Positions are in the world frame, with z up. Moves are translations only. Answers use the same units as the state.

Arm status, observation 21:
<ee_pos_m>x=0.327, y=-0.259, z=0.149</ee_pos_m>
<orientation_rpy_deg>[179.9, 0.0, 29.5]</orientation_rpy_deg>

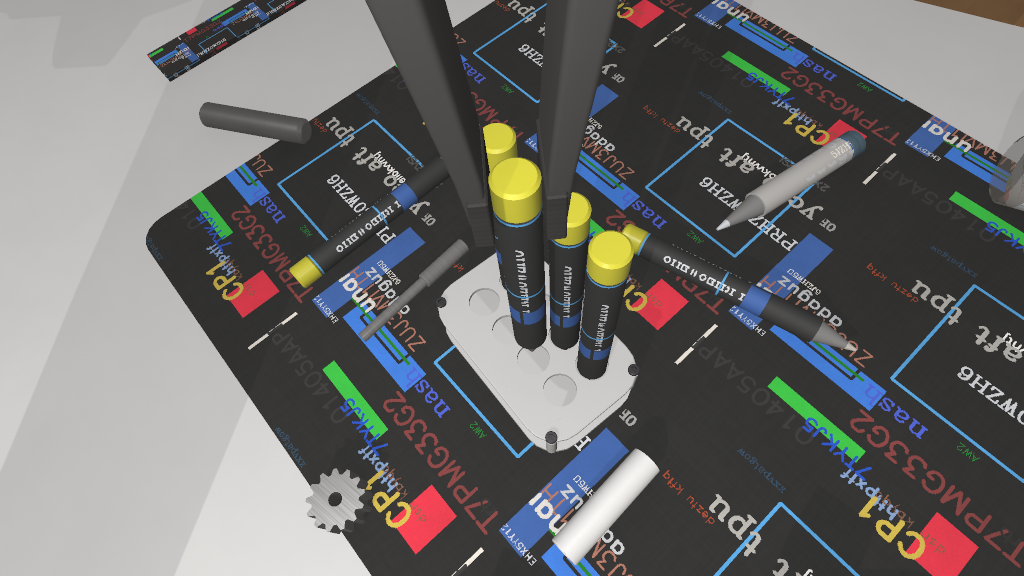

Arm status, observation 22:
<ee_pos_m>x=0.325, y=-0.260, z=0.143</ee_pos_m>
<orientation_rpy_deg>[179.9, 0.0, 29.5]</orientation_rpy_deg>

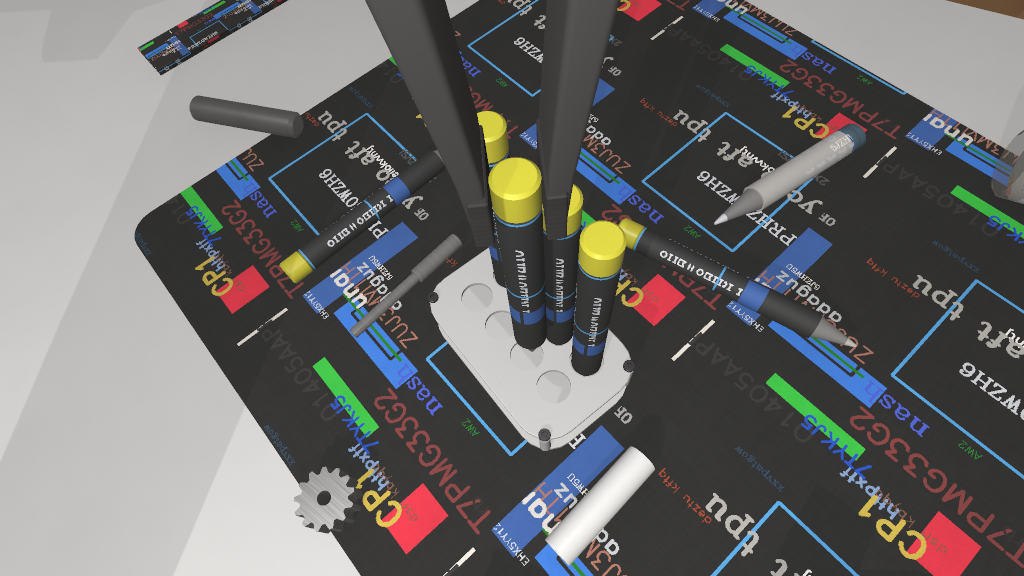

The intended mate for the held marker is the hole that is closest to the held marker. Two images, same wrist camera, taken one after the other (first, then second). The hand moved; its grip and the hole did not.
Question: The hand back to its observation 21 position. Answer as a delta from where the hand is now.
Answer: x=0.002, y=0.001, z=0.006
